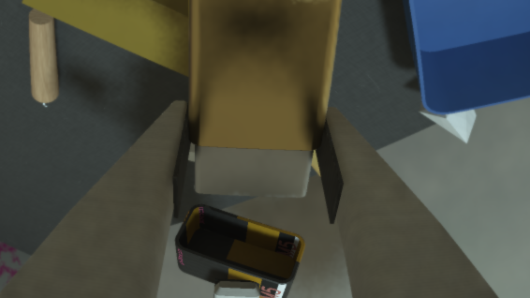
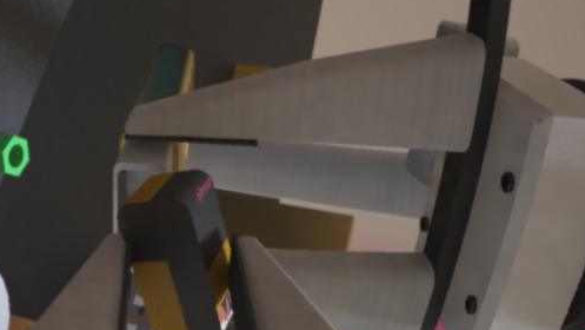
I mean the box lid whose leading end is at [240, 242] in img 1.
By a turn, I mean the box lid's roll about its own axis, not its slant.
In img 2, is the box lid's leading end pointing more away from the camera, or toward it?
away
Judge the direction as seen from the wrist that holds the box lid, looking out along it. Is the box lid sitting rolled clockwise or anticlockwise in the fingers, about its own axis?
anticlockwise
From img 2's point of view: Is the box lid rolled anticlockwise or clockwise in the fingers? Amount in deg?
18.4° anticlockwise
